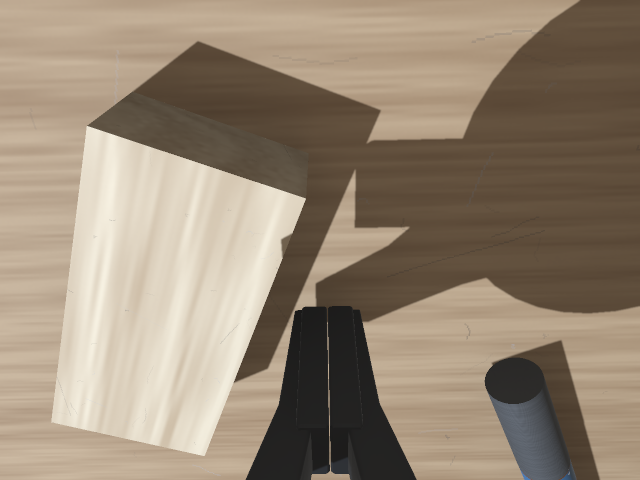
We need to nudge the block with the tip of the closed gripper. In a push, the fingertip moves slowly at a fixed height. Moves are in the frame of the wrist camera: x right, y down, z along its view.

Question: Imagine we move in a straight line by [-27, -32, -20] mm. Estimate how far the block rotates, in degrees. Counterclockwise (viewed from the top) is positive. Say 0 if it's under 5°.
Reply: 33

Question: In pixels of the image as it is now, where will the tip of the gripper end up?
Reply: [209, 200]

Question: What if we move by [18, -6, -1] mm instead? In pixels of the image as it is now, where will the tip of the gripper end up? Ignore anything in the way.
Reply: [396, 304]
